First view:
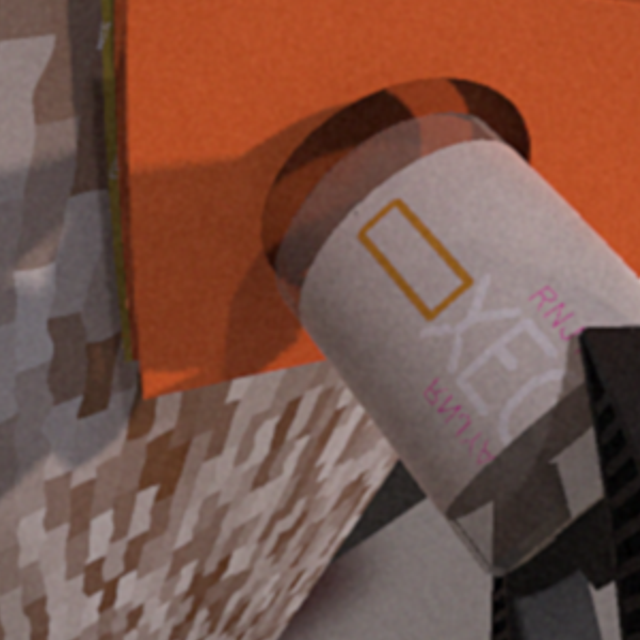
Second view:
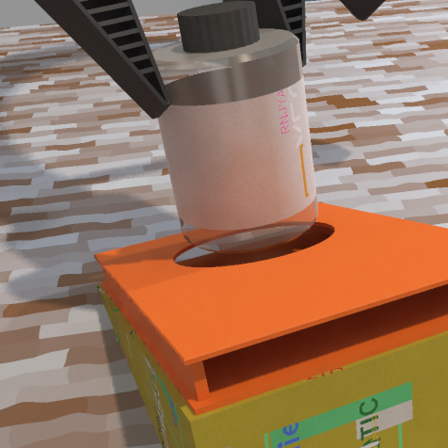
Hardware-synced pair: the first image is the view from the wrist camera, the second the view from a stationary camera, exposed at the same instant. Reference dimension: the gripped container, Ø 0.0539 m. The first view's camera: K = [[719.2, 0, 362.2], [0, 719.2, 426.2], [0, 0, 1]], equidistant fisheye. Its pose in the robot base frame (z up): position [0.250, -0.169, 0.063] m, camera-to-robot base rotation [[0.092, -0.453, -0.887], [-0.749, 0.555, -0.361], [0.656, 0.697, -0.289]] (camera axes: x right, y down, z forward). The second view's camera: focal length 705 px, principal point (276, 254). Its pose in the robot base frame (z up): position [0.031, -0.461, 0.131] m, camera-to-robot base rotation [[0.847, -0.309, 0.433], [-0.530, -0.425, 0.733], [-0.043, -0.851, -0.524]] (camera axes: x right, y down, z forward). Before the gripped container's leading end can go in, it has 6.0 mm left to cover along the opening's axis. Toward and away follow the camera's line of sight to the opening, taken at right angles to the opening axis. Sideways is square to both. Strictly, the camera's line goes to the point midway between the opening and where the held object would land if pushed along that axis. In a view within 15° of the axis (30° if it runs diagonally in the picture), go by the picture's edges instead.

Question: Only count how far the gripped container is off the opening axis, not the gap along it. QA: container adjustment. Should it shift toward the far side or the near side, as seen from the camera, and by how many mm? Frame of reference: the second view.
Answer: Near side, 7.6 mm
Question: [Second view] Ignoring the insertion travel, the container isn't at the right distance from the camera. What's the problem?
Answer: It's too far from the camera.
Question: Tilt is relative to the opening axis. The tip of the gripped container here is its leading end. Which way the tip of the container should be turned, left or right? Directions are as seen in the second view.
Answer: It should be turned to the right.
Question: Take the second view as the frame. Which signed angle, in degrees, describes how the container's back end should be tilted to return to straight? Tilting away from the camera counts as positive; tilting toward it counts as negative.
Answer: +13°
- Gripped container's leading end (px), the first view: (386, 214)
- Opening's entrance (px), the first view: (403, 201)
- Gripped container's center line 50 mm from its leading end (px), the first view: (547, 403)
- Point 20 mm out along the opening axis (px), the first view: (444, 267)
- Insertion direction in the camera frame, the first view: [-0.38, -0.82, 0.43]
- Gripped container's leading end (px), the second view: (250, 223)
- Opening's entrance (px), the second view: (253, 242)
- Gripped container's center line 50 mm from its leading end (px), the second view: (230, 98)
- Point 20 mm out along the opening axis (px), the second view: (244, 191)
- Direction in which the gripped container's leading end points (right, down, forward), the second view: [0.13, 0.88, 0.45]
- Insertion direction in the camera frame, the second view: [0.18, 0.96, 0.23]
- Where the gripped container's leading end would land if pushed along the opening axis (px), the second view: (253, 238)
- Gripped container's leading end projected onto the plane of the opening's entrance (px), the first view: (374, 195)
